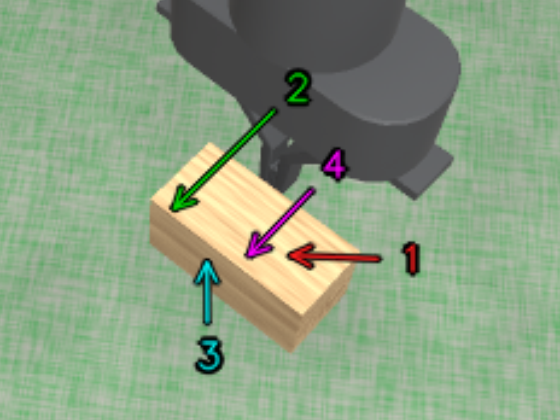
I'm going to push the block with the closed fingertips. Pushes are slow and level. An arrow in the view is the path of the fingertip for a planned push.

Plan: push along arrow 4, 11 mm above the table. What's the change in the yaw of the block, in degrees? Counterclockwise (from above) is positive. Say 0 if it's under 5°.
0
